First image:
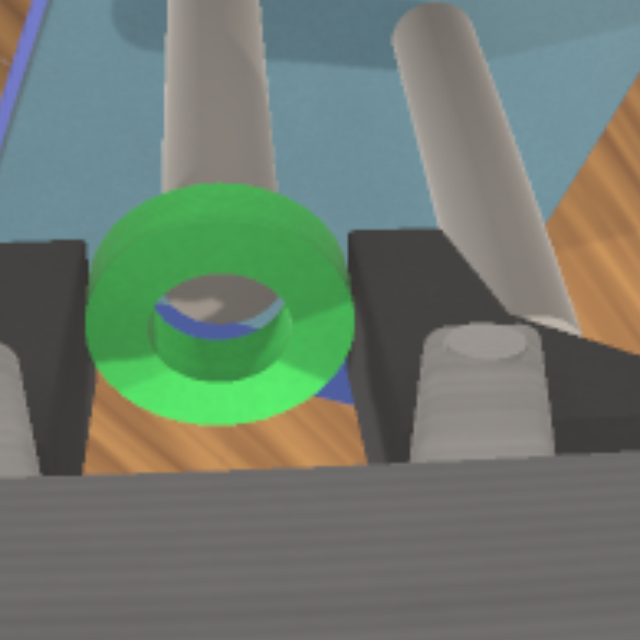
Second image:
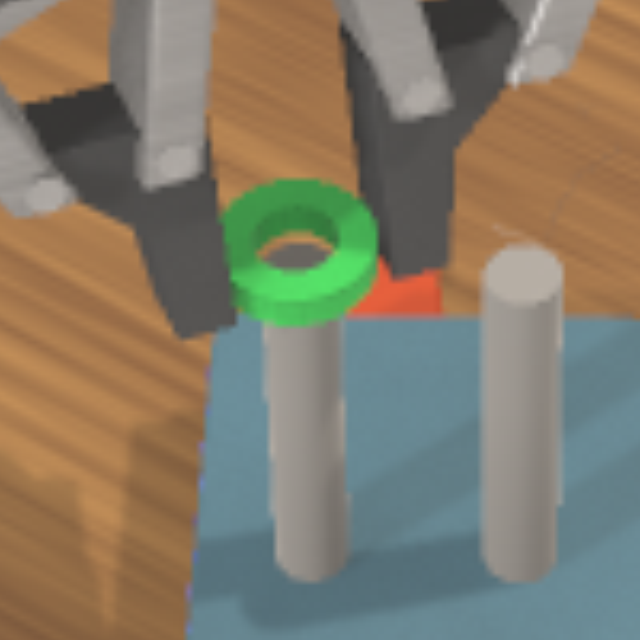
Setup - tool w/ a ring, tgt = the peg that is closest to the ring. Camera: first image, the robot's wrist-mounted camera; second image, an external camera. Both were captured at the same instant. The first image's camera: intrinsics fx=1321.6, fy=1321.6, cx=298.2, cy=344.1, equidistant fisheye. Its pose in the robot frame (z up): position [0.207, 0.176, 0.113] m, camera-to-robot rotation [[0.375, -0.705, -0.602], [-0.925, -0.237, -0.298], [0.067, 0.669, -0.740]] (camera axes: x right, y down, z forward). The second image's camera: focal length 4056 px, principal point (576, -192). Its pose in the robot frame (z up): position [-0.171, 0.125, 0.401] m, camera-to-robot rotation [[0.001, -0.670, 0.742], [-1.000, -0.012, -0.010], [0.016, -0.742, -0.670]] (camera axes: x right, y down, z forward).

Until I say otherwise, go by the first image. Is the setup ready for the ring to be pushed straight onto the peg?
Yes. It's lined up and straight, so guide it straight on.
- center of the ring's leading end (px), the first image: (218, 287)
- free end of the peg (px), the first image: (222, 277)
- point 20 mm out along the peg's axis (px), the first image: (230, 475)
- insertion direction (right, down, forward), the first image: [-0.07, -0.67, 0.74]
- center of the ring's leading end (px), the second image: (296, 265)
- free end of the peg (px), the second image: (299, 272)
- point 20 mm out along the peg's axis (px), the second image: (294, 156)
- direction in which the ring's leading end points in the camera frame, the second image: [-0.01, 0.74, 0.67]
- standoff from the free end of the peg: 0.12 cm
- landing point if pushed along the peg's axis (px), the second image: (297, 272)
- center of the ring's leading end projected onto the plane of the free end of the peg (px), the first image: (218, 277)
